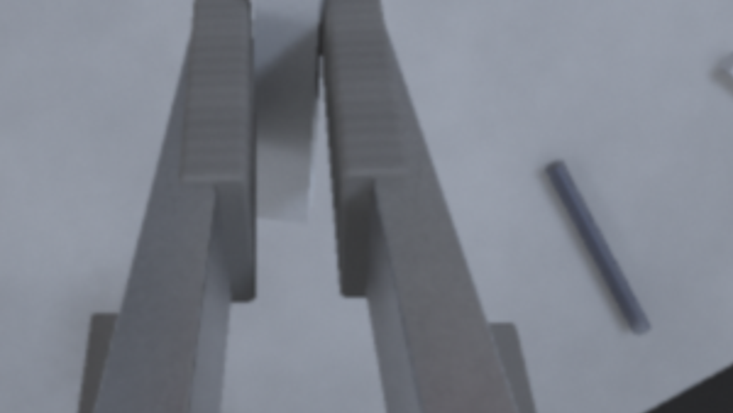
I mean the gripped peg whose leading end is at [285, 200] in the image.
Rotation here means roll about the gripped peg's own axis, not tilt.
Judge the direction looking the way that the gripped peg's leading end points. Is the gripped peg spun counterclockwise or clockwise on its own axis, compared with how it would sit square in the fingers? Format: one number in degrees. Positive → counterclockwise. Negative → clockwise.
-10

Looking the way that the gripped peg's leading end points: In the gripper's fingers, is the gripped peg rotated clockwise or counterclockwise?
Clockwise

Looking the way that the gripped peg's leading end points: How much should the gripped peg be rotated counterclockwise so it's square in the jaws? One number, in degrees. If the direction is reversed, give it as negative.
10

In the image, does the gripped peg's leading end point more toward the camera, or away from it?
Away

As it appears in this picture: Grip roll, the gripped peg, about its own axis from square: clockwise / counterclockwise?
Clockwise
